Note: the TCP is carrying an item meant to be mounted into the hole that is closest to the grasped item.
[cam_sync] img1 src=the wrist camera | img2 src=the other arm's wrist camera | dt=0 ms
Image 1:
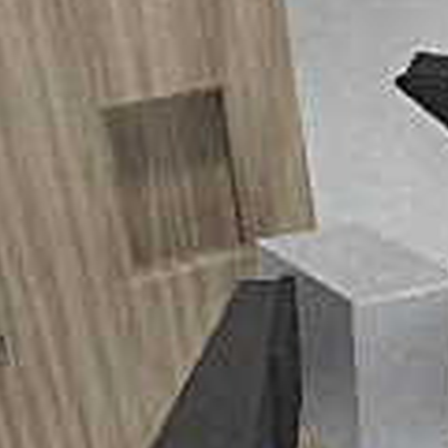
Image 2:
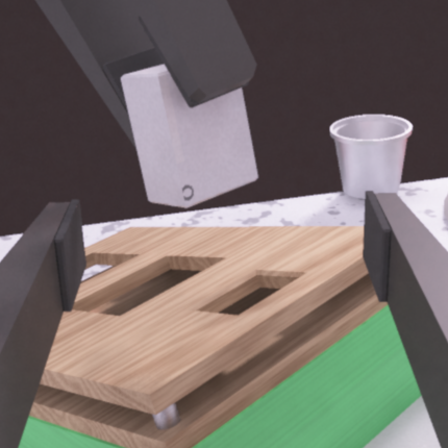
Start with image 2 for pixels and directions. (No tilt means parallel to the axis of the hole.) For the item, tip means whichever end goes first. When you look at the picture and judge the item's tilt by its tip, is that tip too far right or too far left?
The tip is too far left.
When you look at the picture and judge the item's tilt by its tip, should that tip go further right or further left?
The tip should go further right.
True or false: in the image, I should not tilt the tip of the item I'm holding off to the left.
True
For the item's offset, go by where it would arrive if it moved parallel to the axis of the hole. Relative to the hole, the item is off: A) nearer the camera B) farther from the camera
A
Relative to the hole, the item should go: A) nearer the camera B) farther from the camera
B
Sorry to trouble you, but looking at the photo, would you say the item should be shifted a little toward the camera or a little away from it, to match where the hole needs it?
away
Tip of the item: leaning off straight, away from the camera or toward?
Away
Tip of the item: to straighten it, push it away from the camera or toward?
Toward
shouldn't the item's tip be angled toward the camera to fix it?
yes
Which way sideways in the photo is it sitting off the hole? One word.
left
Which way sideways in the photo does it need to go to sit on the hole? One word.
right
